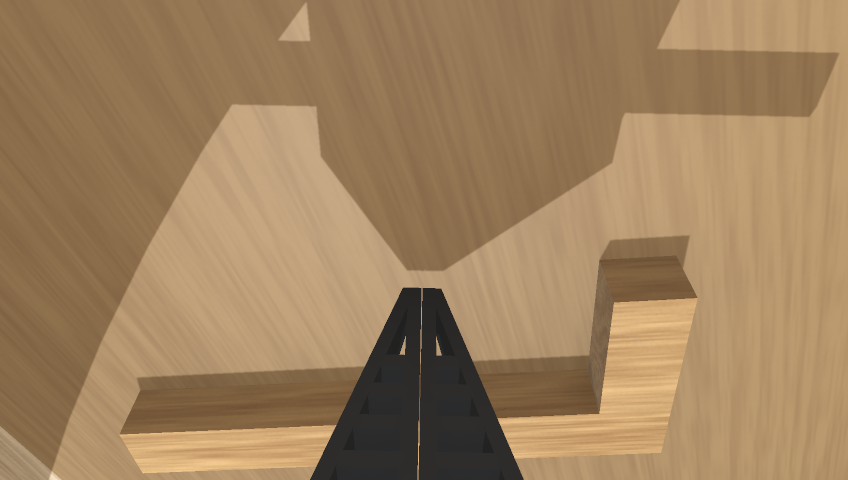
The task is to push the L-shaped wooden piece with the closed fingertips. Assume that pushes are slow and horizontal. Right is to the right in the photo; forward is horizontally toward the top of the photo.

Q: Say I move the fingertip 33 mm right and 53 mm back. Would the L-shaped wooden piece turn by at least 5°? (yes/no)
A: yes

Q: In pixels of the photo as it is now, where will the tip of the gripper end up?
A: (541, 441)
